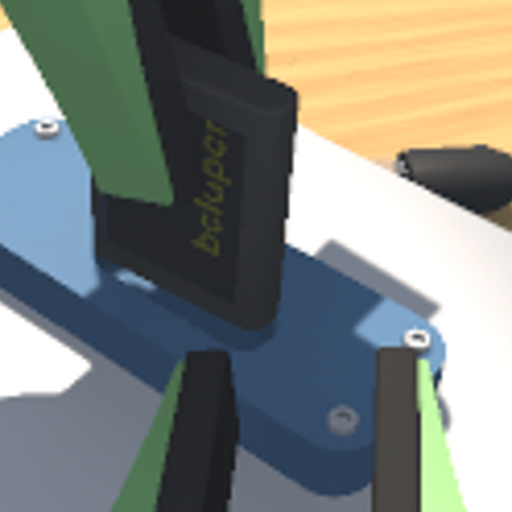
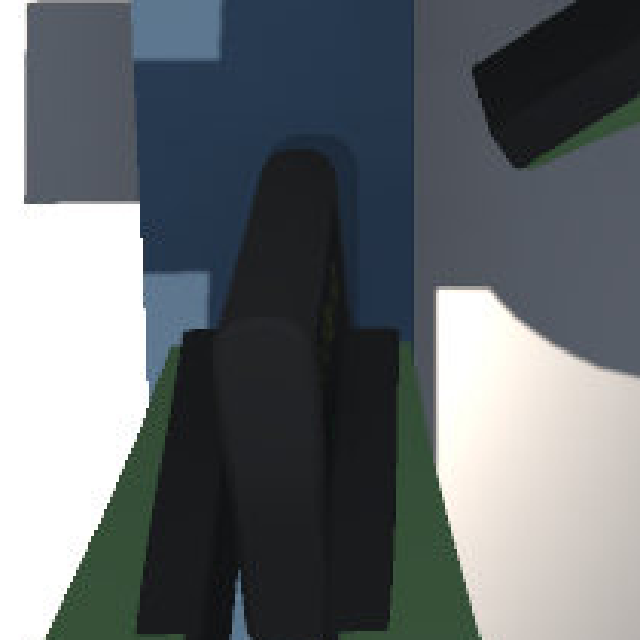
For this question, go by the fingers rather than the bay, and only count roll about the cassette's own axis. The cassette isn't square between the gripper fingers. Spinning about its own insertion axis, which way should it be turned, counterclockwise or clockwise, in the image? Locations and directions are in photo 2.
clockwise

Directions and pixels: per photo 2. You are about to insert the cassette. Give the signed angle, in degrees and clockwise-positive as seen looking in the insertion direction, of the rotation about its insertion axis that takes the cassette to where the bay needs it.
+5°
